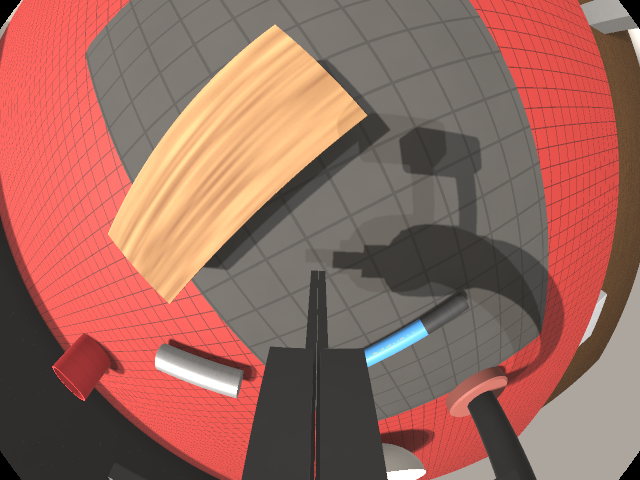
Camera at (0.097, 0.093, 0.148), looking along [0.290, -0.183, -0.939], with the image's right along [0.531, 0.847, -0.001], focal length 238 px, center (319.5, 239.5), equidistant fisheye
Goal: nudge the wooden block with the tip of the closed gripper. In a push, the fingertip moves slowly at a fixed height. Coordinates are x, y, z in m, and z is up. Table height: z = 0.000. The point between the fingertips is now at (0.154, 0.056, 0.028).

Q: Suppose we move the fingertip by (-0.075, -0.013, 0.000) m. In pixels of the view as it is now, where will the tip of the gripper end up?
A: (222, 183)

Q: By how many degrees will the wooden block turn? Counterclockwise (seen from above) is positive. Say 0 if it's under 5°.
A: 0
